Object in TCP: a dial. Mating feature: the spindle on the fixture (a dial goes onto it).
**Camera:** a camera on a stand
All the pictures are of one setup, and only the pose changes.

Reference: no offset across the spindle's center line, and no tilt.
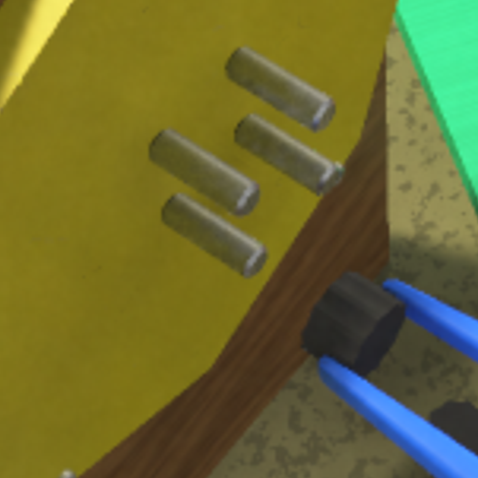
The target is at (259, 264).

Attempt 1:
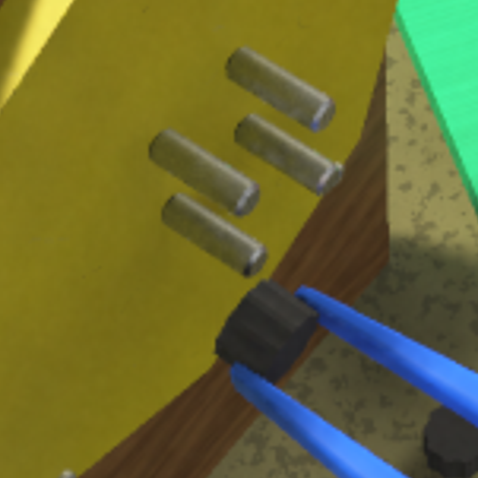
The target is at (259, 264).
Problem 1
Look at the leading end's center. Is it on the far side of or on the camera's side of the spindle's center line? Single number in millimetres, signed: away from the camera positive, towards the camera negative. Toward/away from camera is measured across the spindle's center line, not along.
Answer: -1
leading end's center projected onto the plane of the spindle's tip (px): (228, 306)

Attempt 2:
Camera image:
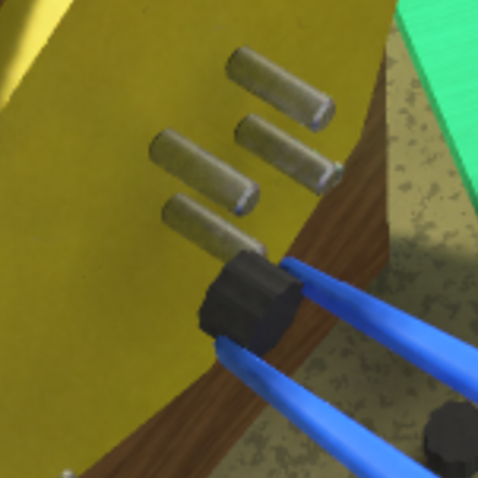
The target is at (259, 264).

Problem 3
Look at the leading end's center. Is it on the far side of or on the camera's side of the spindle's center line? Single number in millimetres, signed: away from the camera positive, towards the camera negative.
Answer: -9
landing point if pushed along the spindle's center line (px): (224, 288)

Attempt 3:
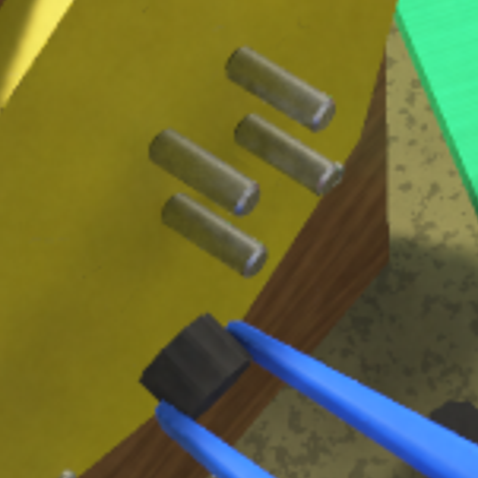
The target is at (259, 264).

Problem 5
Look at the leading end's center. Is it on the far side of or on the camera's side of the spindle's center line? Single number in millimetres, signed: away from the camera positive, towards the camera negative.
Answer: -24
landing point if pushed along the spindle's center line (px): (161, 338)

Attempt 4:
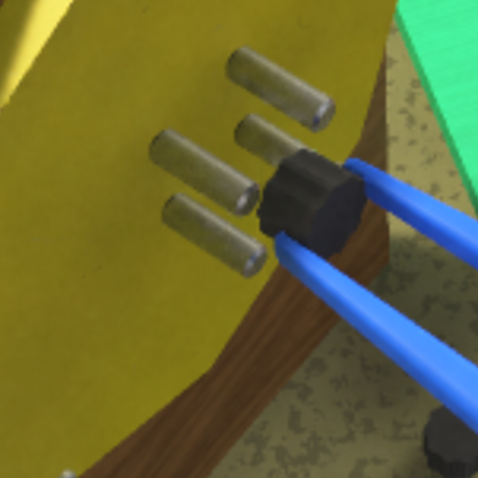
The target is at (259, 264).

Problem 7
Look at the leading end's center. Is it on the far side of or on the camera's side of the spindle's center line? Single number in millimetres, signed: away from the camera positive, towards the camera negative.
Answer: -20
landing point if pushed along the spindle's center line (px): (272, 182)

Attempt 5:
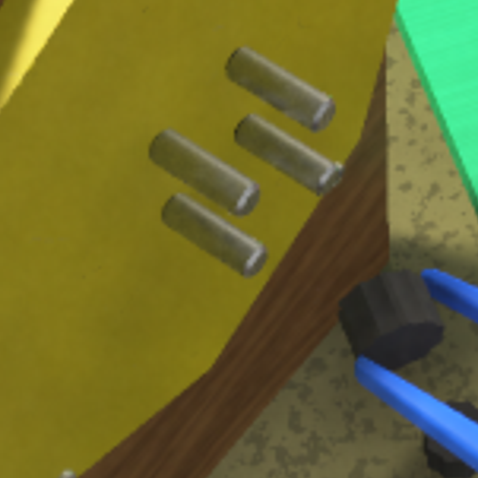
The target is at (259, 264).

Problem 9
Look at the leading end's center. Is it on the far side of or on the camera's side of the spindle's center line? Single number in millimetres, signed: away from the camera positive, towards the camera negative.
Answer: 8
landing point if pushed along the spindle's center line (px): (291, 238)

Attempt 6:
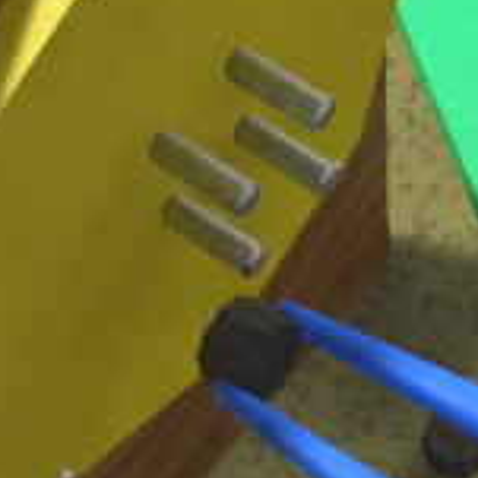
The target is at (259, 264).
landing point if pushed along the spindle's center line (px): (218, 330)

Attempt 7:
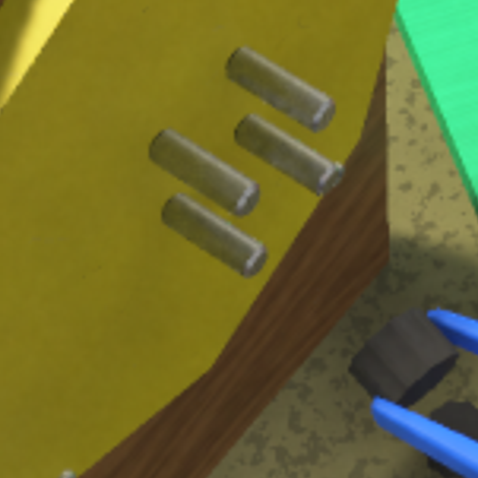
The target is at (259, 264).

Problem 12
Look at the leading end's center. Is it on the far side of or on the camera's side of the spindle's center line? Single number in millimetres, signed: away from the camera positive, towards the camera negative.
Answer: 2
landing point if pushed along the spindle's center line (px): (264, 261)
